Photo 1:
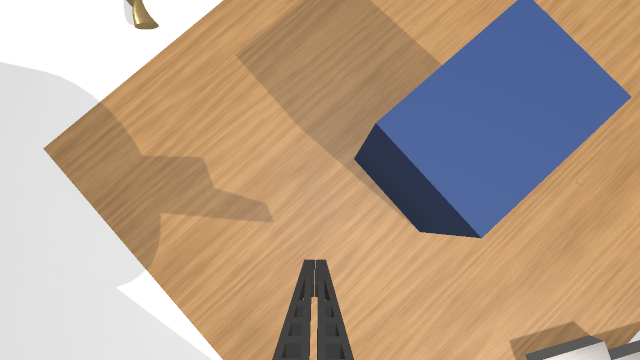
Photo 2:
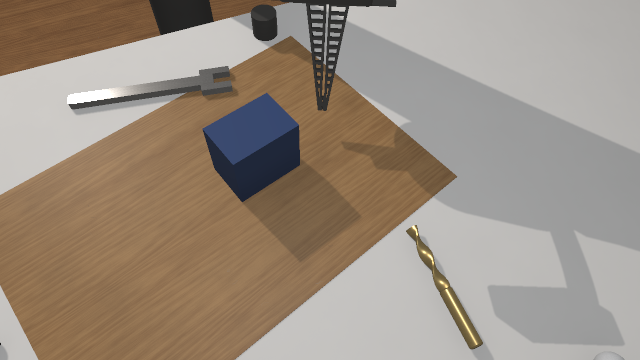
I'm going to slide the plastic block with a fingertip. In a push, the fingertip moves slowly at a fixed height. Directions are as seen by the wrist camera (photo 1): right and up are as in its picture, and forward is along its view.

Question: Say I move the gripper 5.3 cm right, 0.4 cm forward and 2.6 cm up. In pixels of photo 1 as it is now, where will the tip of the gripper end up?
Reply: (437, 204)

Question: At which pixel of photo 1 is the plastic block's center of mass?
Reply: (462, 134)

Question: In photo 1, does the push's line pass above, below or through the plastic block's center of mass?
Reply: Below it

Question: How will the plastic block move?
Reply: It slides, and turns counterclockwise by about 10° (seen from above).

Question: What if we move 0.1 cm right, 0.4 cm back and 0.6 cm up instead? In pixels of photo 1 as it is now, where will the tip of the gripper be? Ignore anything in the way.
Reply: (316, 253)
